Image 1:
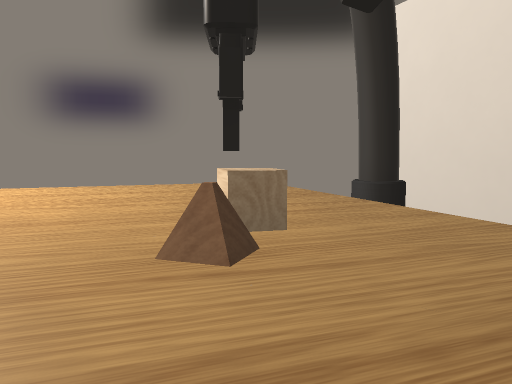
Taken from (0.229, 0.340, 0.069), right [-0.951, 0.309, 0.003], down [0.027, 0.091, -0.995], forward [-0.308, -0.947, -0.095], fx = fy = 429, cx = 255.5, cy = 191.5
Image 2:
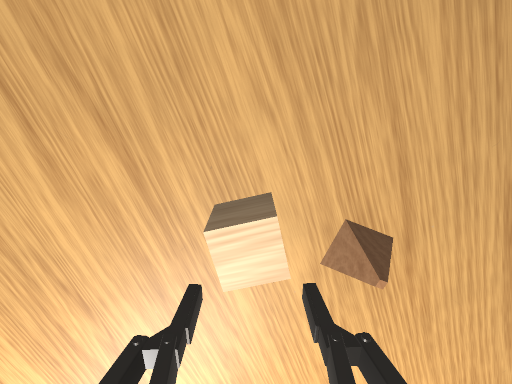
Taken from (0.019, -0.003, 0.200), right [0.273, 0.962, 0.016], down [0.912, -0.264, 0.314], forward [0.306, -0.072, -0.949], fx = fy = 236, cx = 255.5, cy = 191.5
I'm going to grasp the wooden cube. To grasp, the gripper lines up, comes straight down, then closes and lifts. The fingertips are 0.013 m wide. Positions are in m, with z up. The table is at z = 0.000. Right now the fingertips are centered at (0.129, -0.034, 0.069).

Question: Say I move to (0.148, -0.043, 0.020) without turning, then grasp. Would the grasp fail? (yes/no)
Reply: yes
